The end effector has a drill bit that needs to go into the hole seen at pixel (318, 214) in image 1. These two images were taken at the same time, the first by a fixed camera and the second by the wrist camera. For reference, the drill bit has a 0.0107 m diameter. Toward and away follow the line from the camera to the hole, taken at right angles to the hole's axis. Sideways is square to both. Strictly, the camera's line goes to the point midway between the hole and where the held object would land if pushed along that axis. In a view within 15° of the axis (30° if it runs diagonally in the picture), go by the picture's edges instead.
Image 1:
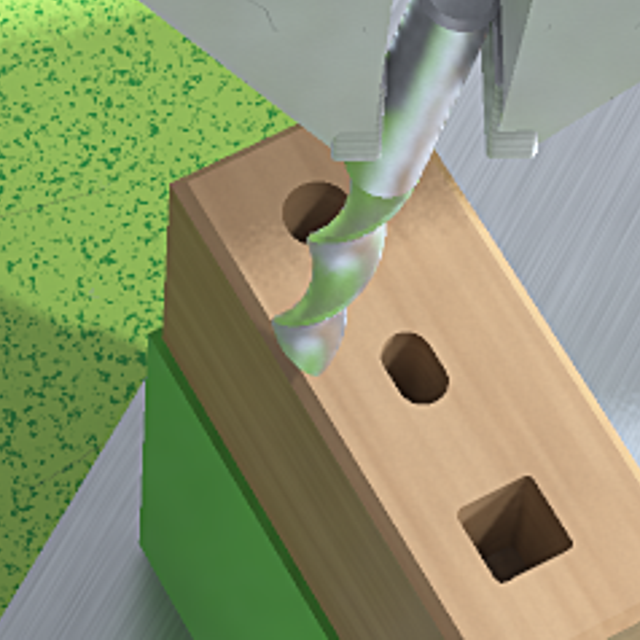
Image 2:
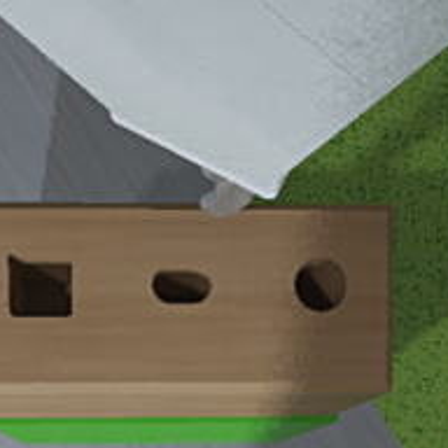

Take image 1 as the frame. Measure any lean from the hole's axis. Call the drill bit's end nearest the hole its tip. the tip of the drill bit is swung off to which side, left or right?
left
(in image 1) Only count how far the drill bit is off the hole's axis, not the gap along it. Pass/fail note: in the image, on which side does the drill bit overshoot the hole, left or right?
Left
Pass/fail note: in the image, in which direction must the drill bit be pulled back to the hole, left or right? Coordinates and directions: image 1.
Right
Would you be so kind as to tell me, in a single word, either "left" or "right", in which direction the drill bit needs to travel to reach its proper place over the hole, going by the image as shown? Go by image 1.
right
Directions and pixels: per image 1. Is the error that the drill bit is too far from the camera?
No
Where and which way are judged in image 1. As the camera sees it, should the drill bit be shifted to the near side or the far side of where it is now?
the far side
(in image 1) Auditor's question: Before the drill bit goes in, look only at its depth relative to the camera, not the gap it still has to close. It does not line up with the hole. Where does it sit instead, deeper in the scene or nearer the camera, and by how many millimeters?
Nearer the camera, 25.3 mm
